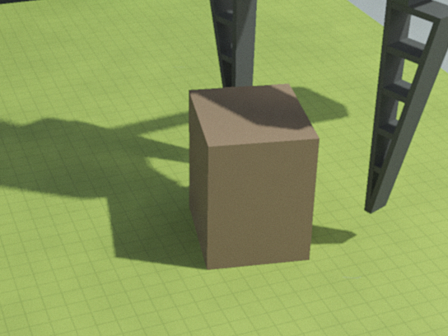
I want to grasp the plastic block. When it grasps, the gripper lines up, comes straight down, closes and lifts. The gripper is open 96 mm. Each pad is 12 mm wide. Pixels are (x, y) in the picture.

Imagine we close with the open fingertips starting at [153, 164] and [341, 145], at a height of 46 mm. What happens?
It's held firmly, and lifts cleanly.
